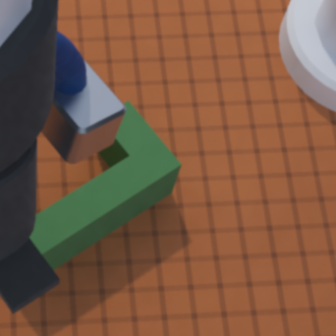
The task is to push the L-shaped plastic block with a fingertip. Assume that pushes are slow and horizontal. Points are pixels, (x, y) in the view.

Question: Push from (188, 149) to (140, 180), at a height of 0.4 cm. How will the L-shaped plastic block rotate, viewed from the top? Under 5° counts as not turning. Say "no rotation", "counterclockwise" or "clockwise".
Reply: no rotation
